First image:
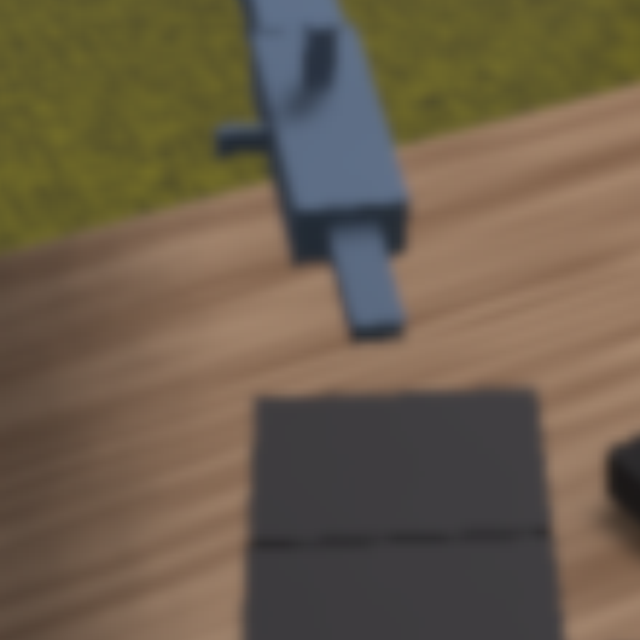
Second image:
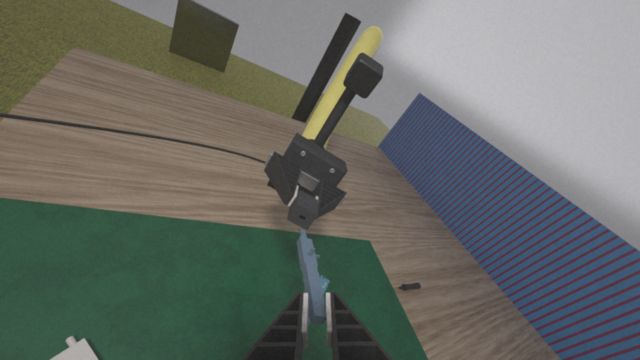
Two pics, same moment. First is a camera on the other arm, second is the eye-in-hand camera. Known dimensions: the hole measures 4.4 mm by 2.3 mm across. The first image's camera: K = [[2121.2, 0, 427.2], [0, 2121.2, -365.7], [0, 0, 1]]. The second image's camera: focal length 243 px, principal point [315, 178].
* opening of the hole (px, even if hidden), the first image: [399, 485]
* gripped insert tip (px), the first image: [379, 333]
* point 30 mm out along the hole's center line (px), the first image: [391, 186]
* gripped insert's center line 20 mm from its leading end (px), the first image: [329, 153]
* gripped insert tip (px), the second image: [302, 230]
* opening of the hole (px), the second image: [302, 217]
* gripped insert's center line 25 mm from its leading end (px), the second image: [307, 257]
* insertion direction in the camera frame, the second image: [0.00, -0.41, 0.91]
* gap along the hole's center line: 14.5 mm
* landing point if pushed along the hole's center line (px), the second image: [303, 218]
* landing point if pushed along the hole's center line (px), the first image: [382, 491]

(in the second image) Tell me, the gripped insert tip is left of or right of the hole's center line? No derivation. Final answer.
right

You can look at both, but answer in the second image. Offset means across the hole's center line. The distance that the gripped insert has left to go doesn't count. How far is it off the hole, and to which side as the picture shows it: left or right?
0.8 mm to the right

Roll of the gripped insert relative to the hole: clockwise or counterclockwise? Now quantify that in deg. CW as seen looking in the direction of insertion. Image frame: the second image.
Hard to tell from this view: somewhere between 15° clockwise and 14° counterclockwise. I'd look again from closer, or from another side.

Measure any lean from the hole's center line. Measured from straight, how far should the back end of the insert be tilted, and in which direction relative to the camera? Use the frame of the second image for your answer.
3°, toward the camera

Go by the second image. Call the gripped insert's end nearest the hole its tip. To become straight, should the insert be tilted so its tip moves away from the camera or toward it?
It should be tilted so its tip moves away from the camera.

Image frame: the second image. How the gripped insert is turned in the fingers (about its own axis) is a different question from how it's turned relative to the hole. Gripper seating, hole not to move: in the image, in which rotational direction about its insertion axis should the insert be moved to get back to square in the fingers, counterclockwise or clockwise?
Counterclockwise

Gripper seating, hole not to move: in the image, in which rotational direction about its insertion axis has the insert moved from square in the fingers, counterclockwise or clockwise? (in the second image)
Clockwise

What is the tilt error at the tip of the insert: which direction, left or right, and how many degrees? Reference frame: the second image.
Left, 10°

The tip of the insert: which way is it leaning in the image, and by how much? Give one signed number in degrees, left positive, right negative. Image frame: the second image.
10°
